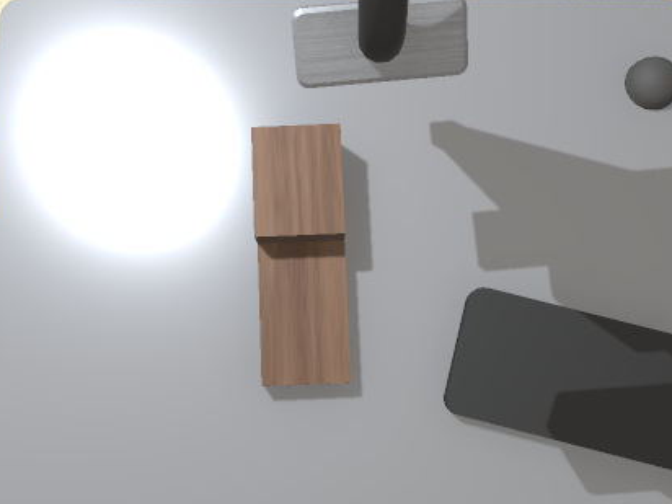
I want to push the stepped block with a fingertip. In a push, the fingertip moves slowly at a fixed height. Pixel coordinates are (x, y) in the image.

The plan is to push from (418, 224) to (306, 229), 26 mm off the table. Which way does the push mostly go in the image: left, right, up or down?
left

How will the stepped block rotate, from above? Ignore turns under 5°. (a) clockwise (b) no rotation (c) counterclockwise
b
